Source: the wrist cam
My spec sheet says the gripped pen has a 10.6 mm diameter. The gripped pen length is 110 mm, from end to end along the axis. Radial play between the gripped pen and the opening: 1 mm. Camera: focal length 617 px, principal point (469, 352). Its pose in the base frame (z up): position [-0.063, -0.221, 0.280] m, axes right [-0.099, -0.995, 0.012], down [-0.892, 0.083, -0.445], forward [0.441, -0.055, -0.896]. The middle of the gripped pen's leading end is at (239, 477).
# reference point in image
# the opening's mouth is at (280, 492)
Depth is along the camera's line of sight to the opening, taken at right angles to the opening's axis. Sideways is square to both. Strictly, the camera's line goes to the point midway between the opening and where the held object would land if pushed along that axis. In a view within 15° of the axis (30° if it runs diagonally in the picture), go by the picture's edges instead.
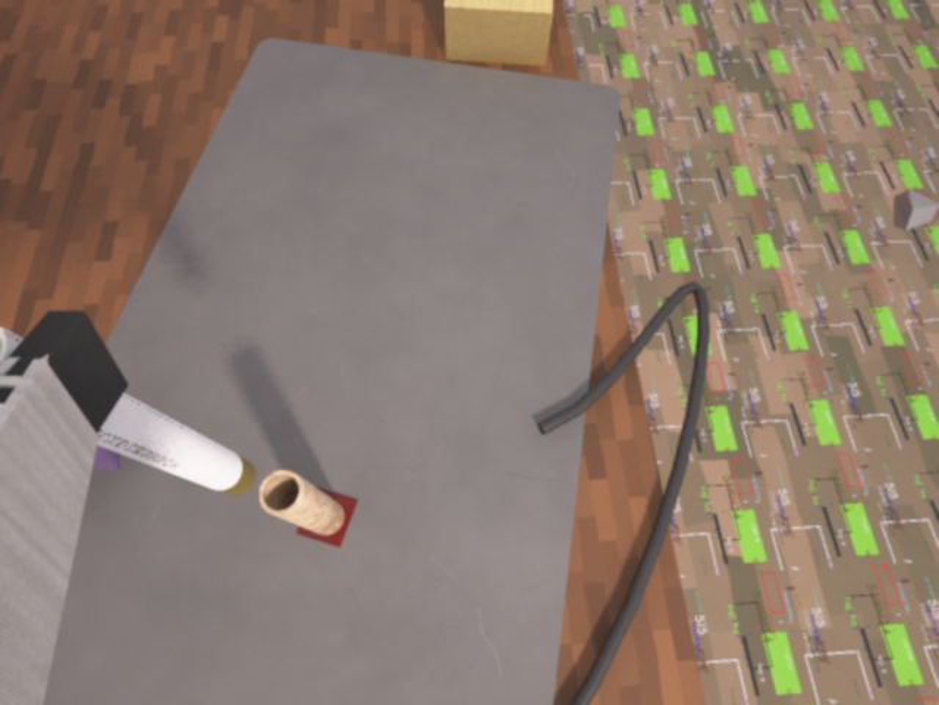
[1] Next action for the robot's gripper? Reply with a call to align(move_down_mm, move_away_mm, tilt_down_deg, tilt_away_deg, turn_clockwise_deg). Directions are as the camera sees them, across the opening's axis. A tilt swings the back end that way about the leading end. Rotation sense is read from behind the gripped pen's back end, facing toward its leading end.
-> align(-2.0, 0.2, -1, -3, 0)
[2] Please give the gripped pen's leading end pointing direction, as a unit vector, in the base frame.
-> [0.07, -0.08, -0.99]
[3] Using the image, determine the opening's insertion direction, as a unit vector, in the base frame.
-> [0.08, -0.03, -1.00]
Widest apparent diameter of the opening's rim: 39 px
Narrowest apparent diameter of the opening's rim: 35 px
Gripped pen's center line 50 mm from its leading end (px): (142, 433)
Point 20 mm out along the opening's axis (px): (261, 481)
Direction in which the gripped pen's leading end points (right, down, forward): [0.06, 0.37, 0.93]
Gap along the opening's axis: 36.9 mm
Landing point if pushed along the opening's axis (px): (278, 497)
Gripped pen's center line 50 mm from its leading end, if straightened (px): (153, 433)
